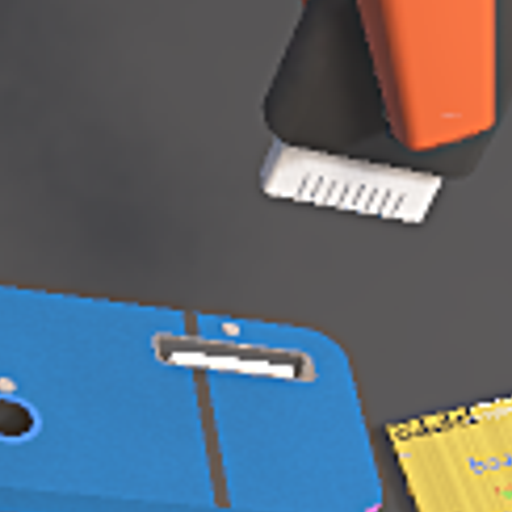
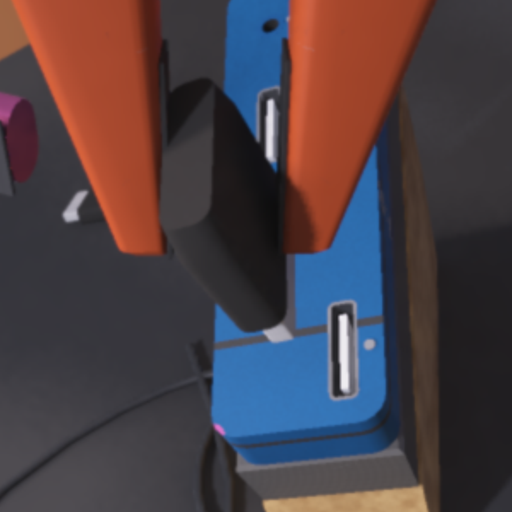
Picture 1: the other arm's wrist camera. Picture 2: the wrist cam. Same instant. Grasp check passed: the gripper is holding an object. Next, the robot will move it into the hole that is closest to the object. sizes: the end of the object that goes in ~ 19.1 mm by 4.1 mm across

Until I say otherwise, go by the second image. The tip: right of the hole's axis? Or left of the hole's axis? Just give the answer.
Left

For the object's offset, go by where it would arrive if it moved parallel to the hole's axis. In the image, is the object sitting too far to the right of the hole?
No

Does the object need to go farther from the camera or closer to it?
Farther from the camera, by 2.2 mm.

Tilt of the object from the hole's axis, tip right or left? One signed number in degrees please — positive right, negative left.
4.4
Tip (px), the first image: [340, 197]
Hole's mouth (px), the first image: [235, 358]
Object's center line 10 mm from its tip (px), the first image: [373, 130]
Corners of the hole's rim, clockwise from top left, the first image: [156, 336], [307, 355], [312, 379], [160, 360]
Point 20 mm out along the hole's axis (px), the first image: [285, 231]
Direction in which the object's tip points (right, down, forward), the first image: [-0.39, 0.68, 0.62]
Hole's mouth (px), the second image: [342, 349]
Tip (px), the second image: [283, 286]
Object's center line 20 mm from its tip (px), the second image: [230, 212]
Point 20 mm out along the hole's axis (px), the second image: [315, 291]
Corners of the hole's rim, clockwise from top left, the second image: [330, 305], [353, 301], [355, 395], [332, 398]
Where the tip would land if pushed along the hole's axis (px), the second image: [327, 368]
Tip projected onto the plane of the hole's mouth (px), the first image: [266, 378]

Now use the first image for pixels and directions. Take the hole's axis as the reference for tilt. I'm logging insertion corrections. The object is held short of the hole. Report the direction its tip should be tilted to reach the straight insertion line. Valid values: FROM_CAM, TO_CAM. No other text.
TO_CAM

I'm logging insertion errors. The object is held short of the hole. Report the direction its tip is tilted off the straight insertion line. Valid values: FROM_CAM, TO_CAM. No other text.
FROM_CAM
